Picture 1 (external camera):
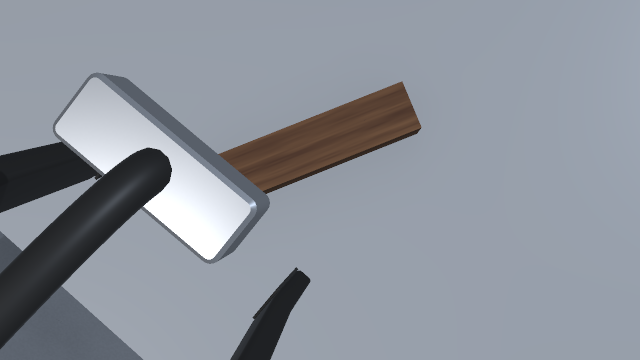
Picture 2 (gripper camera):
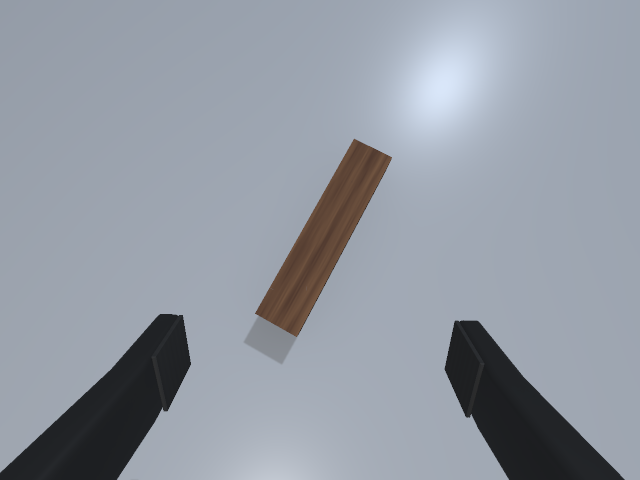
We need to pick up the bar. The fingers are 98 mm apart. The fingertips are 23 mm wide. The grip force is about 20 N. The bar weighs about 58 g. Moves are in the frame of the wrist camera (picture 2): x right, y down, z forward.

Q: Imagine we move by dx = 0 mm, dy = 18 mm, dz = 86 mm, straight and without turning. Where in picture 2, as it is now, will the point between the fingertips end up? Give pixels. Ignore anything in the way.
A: (318, 330)

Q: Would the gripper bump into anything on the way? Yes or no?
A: No

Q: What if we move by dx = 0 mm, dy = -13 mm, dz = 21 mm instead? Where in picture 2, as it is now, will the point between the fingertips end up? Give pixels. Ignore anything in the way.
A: (318, 299)

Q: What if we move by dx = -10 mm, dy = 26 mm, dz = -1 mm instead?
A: (291, 413)
